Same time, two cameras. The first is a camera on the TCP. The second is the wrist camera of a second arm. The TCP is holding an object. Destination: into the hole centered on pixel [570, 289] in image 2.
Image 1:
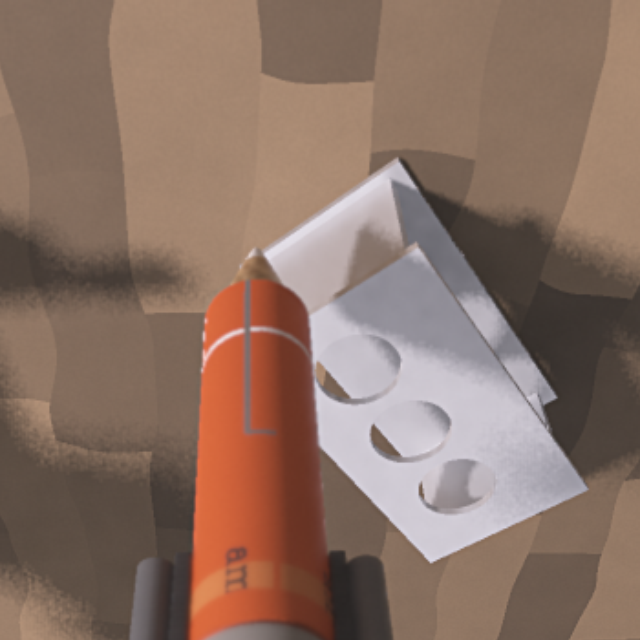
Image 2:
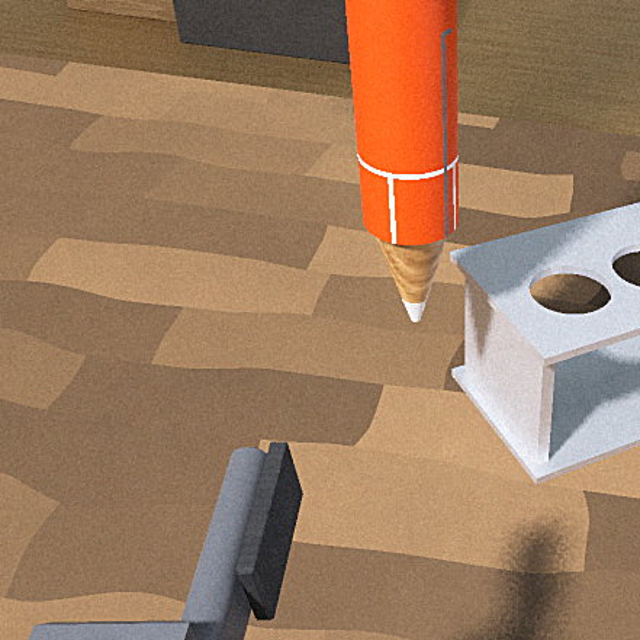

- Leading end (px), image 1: (256, 251)
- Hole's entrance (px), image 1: (358, 370)
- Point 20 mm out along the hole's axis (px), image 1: (366, 433)
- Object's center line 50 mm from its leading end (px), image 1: (258, 430)
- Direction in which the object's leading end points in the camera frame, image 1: [-0.01, -0.74, 0.67]
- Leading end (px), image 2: (415, 319)
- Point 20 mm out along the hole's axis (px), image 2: (577, 209)
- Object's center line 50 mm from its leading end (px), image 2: (405, 80)
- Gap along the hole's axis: 3 mm
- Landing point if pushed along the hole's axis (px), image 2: (416, 331)
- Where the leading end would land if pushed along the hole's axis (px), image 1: (256, 242)
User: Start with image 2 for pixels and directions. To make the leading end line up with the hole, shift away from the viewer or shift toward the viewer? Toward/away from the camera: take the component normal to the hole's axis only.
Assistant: Away
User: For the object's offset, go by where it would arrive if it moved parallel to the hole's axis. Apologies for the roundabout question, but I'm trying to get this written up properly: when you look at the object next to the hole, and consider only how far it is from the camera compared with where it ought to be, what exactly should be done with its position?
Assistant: Move it farther from the camera
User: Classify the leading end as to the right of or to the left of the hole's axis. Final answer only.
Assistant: Left
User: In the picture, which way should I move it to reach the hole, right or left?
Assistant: right
